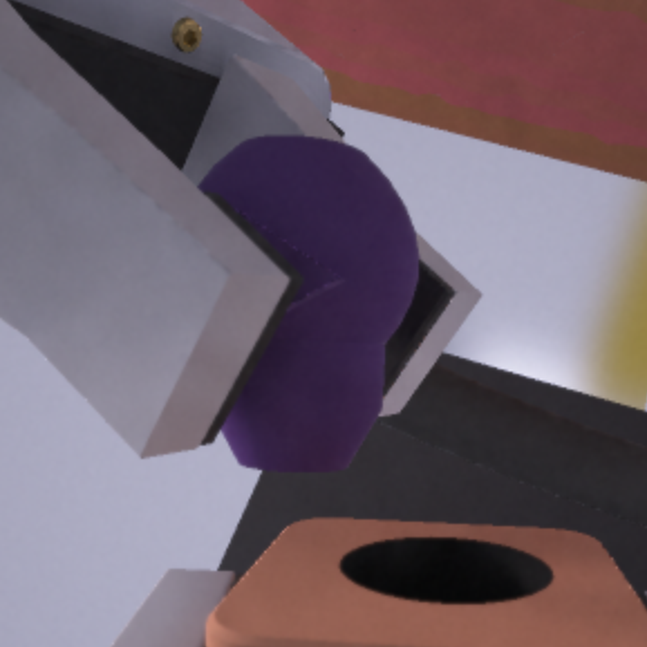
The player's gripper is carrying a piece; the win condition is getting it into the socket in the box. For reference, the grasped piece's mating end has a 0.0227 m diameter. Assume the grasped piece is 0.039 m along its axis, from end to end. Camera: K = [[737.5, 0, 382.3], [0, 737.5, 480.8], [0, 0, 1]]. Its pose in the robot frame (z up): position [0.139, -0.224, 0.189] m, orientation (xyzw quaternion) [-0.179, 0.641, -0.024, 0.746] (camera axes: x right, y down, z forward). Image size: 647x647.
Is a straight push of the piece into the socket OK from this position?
Not yet. Swing the piece's tail end 2 deg closer to the camera, pivoting on its tip. Shift the piece 1.83 cm right and 2.00 cm closer to the camera. Then slide it straight in.
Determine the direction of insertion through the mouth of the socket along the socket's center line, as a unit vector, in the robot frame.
[0.00, 0.97, -0.25]
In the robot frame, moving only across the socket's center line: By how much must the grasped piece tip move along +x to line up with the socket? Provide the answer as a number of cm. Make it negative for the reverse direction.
-1.60
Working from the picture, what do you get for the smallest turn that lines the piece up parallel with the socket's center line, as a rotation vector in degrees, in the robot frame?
[-1, -1, -2]
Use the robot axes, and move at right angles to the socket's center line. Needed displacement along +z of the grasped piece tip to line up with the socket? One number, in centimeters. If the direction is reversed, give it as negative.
-2.12
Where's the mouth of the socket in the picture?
(445, 565)
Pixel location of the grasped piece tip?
(293, 464)
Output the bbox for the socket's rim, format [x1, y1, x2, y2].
[339, 536, 553, 604]
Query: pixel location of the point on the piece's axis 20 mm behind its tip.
(298, 309)
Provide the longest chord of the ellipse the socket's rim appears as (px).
215
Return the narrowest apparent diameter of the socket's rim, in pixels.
66
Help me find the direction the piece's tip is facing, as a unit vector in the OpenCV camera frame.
[-0.05, 0.99, 0.16]
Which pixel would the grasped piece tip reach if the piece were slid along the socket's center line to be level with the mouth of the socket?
(293, 517)
